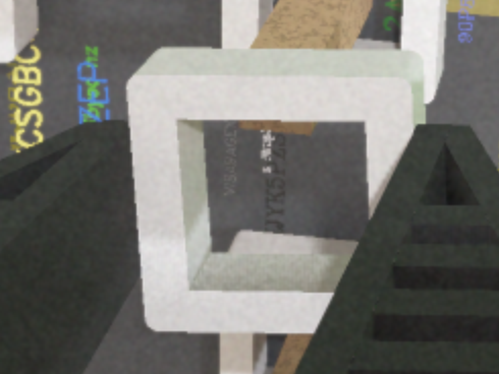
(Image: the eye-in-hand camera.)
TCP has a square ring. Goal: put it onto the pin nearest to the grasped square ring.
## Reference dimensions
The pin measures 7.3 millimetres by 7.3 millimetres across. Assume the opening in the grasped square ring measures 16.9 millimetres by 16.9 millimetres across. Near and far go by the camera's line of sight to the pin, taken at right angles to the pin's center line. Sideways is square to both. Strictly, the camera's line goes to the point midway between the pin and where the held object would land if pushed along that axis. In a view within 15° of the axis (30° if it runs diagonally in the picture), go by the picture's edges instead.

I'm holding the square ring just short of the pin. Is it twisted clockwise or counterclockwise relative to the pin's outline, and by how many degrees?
Counterclockwise, 5 degrees.
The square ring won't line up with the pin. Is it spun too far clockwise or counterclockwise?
It's spun 5° too far counterclockwise.
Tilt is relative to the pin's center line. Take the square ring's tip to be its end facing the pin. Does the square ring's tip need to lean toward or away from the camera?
It needs to lean toward the camera.
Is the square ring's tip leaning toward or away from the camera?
It's leaning away from the camera.
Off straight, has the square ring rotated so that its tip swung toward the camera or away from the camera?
Away from the camera
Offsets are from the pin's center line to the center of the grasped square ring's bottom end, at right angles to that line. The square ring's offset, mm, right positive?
4.8 mm
